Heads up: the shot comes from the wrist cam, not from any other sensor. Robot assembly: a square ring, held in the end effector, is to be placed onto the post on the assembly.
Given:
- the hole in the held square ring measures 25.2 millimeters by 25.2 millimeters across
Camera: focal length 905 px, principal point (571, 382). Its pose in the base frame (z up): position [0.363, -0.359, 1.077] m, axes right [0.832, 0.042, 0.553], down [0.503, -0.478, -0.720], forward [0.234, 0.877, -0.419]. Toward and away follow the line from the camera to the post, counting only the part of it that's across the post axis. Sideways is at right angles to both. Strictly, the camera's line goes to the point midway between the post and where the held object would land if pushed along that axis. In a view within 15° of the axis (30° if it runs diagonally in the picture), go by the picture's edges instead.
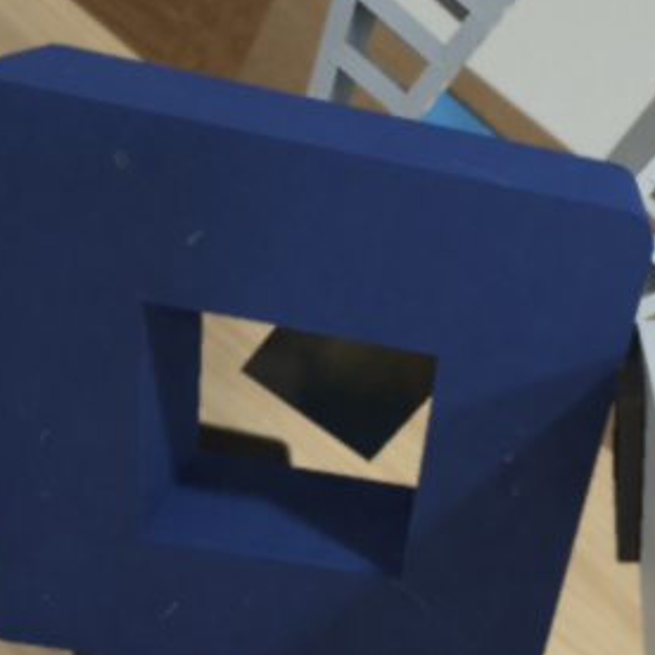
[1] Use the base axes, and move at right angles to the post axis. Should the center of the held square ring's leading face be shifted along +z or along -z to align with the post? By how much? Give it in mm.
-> 2.0 mm -z
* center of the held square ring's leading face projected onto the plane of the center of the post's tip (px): (340, 340)
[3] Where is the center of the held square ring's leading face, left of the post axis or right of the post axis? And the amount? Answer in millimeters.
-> 2.5 mm left
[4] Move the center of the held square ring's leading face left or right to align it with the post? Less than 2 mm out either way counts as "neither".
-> right
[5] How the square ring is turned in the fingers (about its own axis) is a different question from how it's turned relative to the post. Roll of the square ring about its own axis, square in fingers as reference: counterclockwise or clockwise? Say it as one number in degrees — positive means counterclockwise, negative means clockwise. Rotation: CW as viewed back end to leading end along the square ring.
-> -12
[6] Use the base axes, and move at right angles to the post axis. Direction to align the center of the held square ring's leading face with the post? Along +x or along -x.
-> +x
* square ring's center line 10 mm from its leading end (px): (298, 417)
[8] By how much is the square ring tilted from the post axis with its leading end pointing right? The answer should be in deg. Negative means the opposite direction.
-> -2
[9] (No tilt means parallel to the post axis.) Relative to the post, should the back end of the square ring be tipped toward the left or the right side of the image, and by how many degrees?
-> Toward the left side, 2 degrees
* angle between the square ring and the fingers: 3°
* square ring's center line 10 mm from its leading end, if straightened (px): (295, 415)
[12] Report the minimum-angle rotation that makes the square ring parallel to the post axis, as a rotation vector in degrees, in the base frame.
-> [0, 0, -2]
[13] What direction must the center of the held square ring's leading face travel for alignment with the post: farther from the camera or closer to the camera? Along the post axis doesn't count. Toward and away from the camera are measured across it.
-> farther
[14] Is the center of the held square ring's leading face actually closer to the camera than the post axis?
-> yes
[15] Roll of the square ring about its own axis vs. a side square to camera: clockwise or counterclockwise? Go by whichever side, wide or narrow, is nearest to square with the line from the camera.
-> counterclockwise
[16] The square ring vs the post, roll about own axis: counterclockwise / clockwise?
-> counterclockwise
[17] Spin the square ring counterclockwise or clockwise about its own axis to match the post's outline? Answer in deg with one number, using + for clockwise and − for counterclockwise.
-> +29
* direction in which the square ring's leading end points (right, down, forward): [-0.02, -0.46, 0.89]
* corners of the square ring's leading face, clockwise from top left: (29, 36), (644, 168), (530, 613), (54, 540)
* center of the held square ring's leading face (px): (321, 372)
